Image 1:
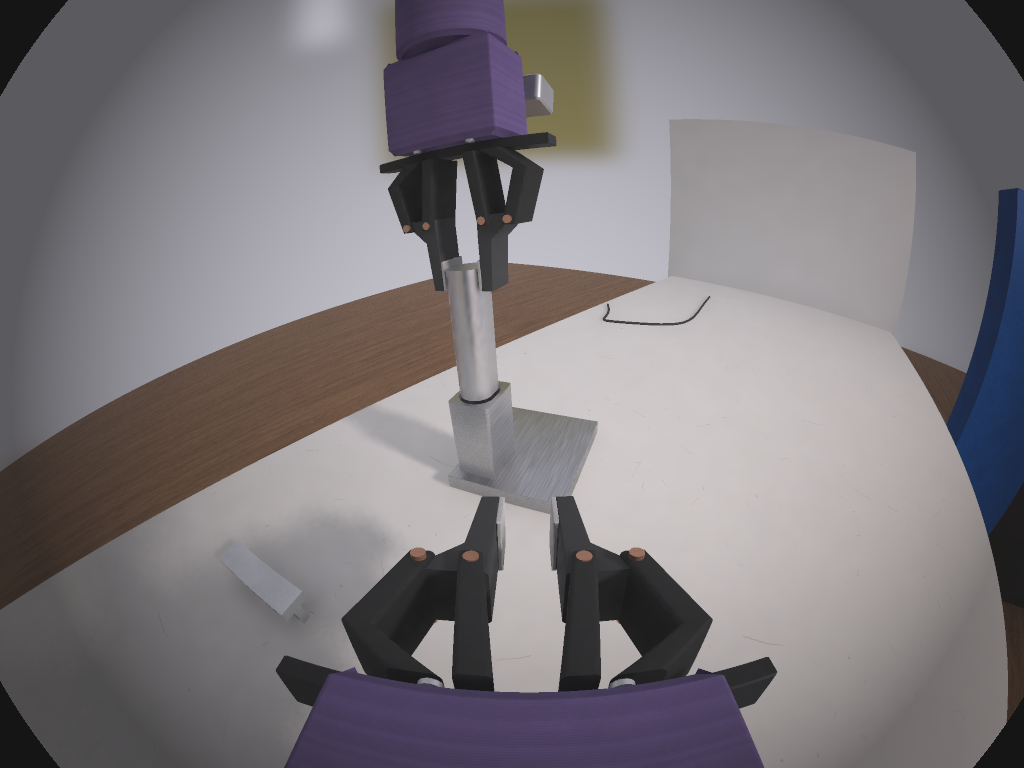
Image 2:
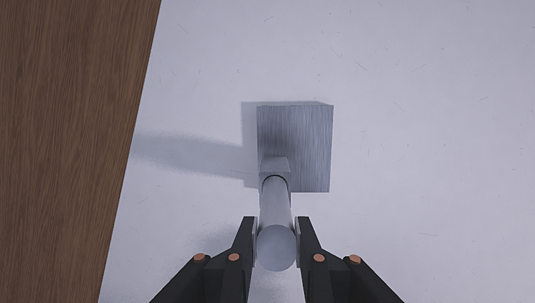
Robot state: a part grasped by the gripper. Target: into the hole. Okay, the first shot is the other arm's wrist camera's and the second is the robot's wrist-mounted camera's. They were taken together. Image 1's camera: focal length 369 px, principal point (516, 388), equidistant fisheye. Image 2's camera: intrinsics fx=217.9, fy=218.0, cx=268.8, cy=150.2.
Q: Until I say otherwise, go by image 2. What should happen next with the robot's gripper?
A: It's lined up and straight, so slide it straight in.
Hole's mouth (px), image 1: (480, 392)
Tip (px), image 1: (479, 390)
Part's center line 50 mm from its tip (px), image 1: (472, 319)
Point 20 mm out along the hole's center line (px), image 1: (477, 365)
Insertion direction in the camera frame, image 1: [0.05, 0.88, 0.47]
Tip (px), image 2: (274, 191)
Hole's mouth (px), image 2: (275, 190)
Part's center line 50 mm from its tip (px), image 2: (275, 218)
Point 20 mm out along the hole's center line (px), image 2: (275, 200)
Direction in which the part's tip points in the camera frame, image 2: [0.01, -0.20, 0.98]
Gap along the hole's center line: 1.5 mm
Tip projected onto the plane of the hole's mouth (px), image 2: (274, 190)
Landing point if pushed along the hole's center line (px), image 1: (480, 392)
